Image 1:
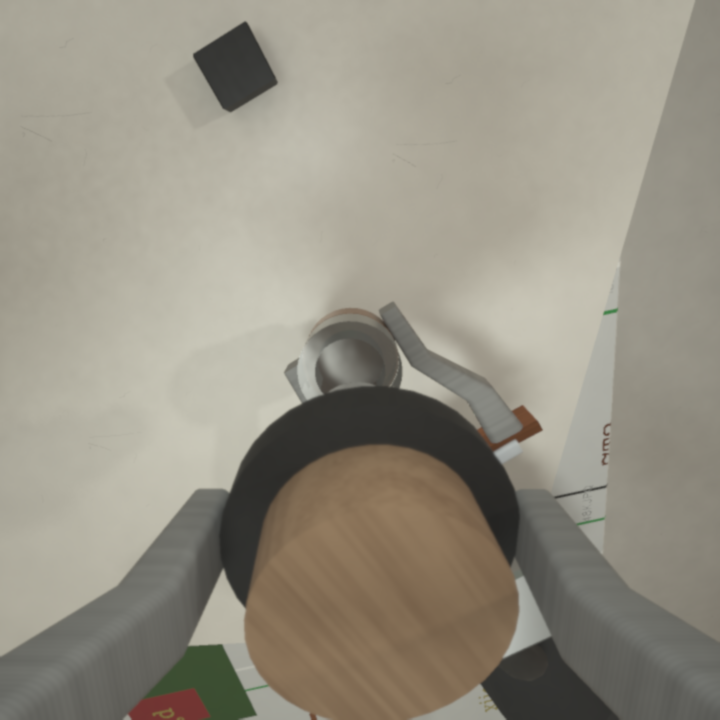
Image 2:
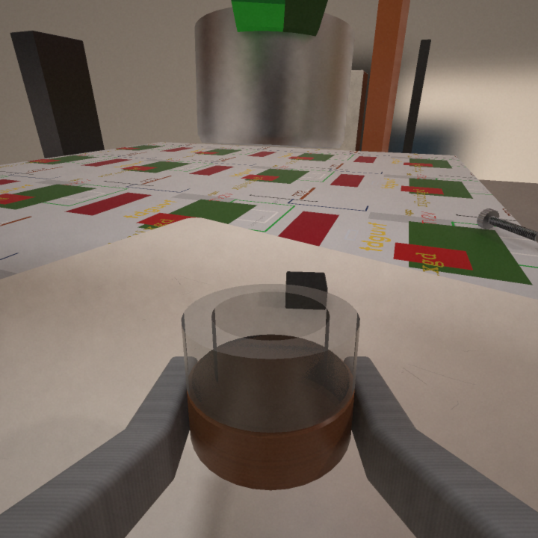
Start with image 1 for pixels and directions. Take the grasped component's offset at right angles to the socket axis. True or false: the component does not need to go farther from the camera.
True
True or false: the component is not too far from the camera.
False
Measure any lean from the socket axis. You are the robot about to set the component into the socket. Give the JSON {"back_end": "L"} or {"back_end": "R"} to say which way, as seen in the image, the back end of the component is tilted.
{"back_end": "R"}
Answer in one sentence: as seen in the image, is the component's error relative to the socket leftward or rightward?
Its error is rightward.
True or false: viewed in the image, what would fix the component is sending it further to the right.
False
